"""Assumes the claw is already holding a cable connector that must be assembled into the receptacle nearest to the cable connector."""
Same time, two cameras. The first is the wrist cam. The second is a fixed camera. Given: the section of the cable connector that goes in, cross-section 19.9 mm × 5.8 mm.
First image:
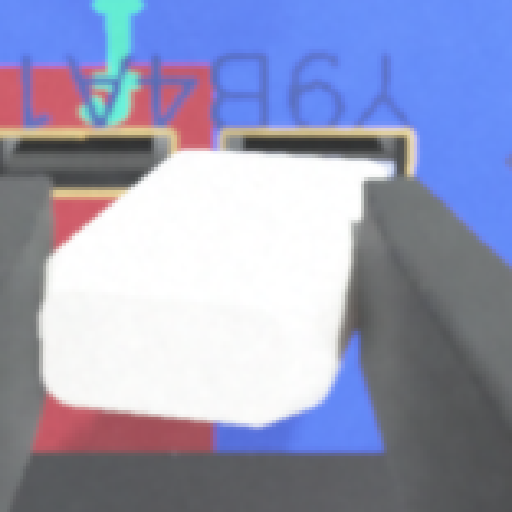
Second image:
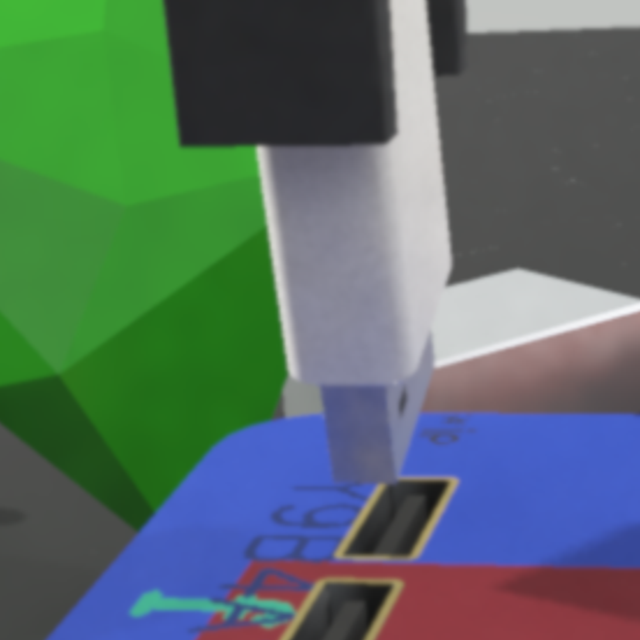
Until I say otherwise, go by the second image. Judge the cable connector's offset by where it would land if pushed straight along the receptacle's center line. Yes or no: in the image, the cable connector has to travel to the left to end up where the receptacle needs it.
No
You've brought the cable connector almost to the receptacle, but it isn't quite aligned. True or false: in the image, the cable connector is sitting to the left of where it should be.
True
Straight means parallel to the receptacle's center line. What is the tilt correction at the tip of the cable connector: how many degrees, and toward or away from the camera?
15° toward the camera
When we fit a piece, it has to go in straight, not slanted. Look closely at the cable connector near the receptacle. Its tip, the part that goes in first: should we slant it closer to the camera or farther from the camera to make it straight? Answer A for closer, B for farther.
A
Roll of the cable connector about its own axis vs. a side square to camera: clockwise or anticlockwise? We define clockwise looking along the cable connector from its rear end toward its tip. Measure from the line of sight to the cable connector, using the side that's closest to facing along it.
clockwise
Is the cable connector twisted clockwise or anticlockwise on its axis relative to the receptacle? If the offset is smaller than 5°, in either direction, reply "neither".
neither
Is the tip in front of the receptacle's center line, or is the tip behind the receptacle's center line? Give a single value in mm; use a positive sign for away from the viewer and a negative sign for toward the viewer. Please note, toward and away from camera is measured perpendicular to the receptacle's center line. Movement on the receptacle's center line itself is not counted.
-2
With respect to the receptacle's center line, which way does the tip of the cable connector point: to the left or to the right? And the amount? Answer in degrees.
right, 3°
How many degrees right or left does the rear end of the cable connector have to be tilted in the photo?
3° right.
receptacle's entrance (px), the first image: [316, 162]
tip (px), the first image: [299, 183]
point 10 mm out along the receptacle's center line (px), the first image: [323, 184]
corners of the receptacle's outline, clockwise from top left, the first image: [225, 134], [408, 133], [407, 189], [225, 190]
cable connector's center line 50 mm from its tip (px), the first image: [161, 354]
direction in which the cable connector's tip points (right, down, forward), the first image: [0.28, -0.17, 0.94]
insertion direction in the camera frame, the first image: [0.02, -0.16, 0.99]
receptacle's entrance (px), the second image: [399, 516]
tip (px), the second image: [386, 422]
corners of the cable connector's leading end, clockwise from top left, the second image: [376, 364], [435, 365], [396, 486], [332, 484]
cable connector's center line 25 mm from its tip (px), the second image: [357, 183]
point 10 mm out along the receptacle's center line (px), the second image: [393, 416]
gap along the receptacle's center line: 10 mm
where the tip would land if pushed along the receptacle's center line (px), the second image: [392, 526]
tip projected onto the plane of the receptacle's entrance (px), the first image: [293, 161]
